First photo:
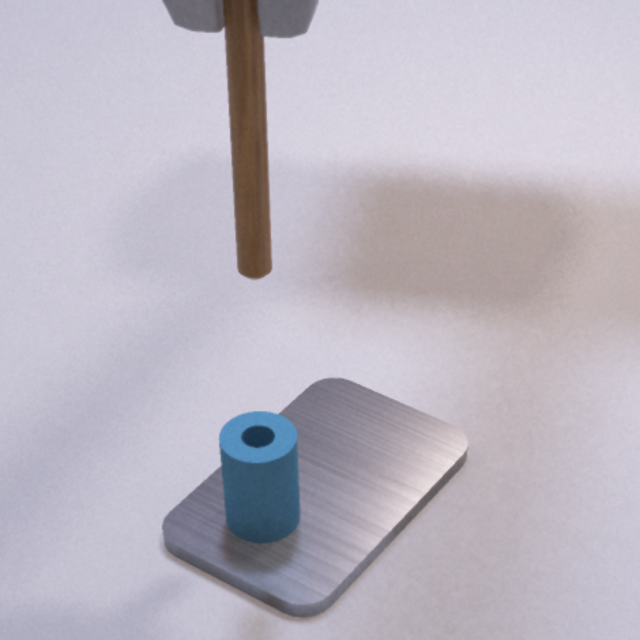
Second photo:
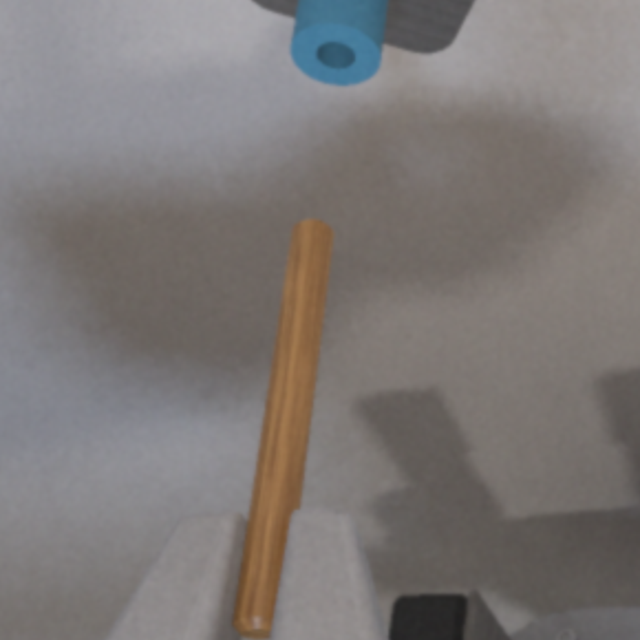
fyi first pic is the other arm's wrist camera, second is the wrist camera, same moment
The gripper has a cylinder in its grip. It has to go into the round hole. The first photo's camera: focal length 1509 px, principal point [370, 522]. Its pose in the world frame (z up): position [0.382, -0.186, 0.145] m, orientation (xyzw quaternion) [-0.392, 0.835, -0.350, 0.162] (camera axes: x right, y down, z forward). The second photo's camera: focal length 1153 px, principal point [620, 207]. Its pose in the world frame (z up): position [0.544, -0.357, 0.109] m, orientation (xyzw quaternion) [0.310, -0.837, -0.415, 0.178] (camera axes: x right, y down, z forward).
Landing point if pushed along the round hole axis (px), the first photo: [264, 430]
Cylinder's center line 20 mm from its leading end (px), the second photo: [288, 408]

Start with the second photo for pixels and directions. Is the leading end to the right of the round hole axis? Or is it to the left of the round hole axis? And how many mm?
0.2 mm right
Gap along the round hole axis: 24.5 mm
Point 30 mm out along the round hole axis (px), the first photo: [245, 238]

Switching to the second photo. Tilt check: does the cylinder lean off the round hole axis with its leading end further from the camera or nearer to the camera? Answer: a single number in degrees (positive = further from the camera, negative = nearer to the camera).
1.2
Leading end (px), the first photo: [255, 273]
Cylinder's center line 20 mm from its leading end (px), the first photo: [248, 118]
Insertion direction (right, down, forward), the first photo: [0.00, 0.71, 0.70]
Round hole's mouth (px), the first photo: [258, 436]
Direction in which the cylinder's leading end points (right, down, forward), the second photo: [-0.05, -0.79, 0.61]

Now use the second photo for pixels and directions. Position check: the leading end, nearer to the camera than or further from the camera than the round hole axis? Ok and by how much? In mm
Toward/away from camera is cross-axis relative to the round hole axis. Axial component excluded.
1.4 mm nearer

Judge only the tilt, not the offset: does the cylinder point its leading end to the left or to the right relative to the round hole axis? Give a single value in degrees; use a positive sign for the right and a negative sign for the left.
-0.2
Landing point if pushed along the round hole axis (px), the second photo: [339, 47]
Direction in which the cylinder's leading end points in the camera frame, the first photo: [-0.02, 0.72, 0.69]
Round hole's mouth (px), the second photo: [335, 55]
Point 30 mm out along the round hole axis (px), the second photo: [303, 280]
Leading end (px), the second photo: [313, 226]

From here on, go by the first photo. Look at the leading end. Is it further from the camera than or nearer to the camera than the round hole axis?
Further

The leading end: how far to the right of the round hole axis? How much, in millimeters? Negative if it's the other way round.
0.9

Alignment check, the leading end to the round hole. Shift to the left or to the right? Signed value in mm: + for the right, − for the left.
-0.9
